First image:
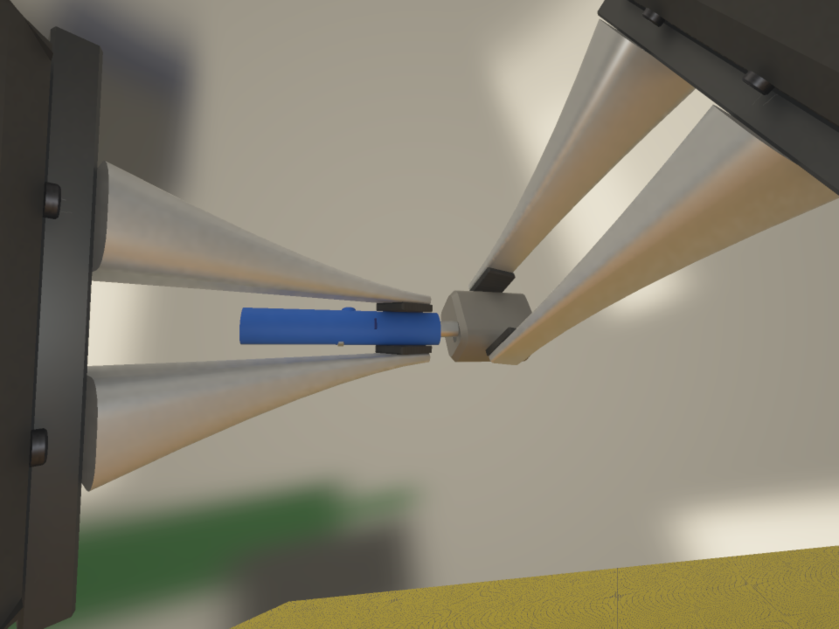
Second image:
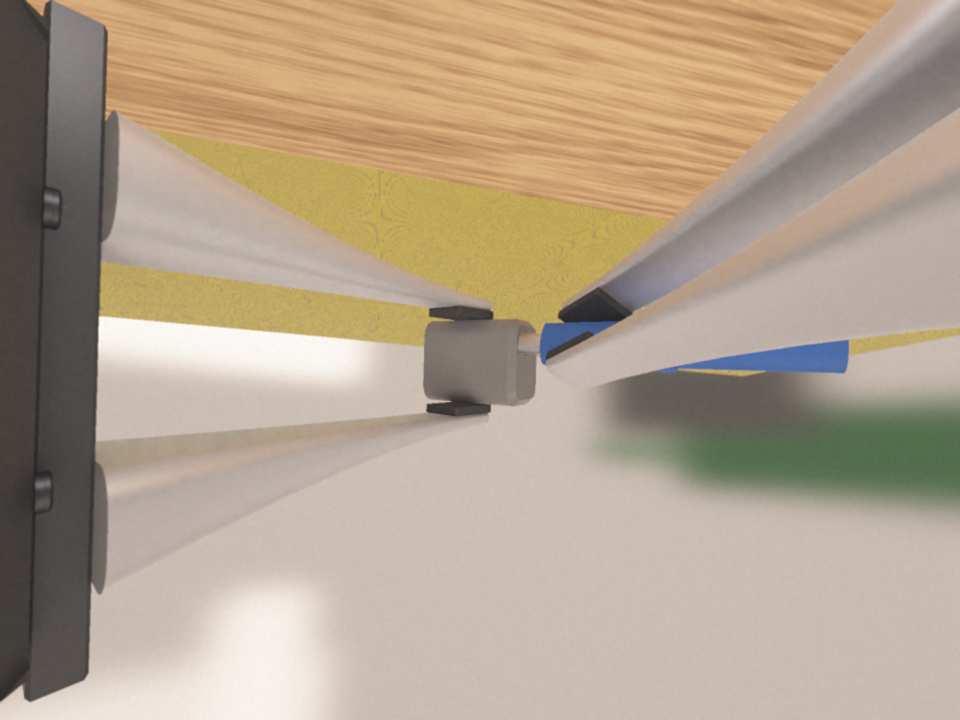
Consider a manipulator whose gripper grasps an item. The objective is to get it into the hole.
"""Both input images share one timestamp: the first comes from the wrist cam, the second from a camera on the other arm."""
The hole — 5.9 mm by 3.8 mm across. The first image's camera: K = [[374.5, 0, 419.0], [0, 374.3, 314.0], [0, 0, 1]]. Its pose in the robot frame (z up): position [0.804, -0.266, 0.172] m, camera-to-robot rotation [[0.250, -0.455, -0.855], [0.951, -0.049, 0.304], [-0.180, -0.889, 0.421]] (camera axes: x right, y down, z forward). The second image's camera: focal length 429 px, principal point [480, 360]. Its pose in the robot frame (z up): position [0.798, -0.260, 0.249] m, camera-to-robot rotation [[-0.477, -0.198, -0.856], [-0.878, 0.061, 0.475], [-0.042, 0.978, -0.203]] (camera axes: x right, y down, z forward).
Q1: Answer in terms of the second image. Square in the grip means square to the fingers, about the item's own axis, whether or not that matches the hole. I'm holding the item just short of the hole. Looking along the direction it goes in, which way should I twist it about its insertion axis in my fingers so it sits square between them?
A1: Clockwise

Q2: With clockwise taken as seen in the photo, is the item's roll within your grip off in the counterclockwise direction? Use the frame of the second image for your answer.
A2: Yes

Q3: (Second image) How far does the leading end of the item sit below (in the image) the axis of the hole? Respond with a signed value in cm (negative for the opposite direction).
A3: -0.03

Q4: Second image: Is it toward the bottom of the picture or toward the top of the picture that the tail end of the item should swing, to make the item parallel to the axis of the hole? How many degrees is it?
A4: 0°

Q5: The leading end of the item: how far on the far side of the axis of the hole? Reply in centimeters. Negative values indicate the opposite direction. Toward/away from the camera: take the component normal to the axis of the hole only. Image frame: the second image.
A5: -0.36

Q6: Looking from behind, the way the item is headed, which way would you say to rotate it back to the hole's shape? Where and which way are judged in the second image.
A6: Counterclockwise.

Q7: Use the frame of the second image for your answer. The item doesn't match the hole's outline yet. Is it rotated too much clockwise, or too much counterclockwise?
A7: It's rotated too much clockwise.
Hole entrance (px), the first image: [454, 334]
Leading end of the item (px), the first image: [456, 329]
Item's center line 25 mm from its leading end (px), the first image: [386, 328]
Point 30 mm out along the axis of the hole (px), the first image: [370, 333]
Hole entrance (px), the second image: [525, 344]
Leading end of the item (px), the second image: [520, 343]
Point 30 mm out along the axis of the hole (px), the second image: [637, 345]
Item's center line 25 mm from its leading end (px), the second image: [614, 344]
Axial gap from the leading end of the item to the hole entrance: 0.02 cm
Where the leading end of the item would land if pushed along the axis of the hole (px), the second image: [520, 343]
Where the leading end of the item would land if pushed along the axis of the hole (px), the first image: [457, 329]

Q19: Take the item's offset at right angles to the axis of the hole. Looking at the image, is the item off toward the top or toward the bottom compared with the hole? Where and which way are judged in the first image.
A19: It's off toward the top of the image.

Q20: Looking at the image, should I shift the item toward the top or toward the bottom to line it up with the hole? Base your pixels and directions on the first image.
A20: Shift it toward the bottom of the image.

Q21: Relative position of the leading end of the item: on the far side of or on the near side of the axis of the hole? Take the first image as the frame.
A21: Near side
